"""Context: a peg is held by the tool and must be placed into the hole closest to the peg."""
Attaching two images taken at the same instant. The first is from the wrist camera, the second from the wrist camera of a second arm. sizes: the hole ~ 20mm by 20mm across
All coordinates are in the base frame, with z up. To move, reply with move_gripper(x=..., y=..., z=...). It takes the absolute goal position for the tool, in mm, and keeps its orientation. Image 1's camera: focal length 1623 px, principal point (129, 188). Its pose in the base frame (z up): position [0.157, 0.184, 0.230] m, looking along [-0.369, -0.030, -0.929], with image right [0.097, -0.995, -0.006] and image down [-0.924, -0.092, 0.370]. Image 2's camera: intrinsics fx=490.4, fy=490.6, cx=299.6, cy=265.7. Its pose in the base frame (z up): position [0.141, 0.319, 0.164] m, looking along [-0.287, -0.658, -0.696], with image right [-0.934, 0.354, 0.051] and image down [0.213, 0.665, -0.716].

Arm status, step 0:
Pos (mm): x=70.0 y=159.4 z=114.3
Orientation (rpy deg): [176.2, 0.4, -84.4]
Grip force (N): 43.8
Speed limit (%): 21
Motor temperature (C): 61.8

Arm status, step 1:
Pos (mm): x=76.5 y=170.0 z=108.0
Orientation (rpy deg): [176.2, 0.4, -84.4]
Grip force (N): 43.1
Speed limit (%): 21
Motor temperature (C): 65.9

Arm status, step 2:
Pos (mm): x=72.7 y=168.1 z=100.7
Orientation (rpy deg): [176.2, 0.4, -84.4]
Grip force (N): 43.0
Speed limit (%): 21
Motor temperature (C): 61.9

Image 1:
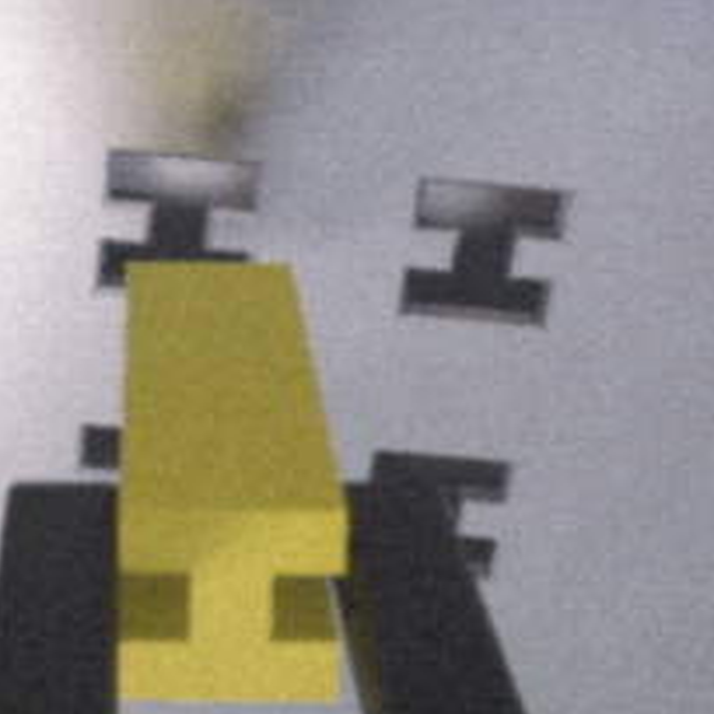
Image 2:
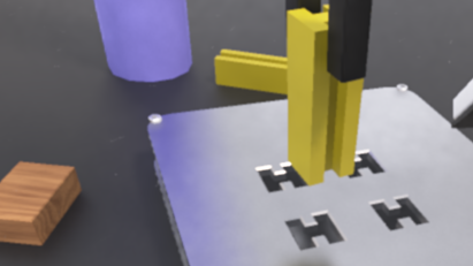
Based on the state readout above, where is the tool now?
x=72.7 y=168.1 z=100.7

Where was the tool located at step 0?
x=70.0 y=159.4 z=114.3
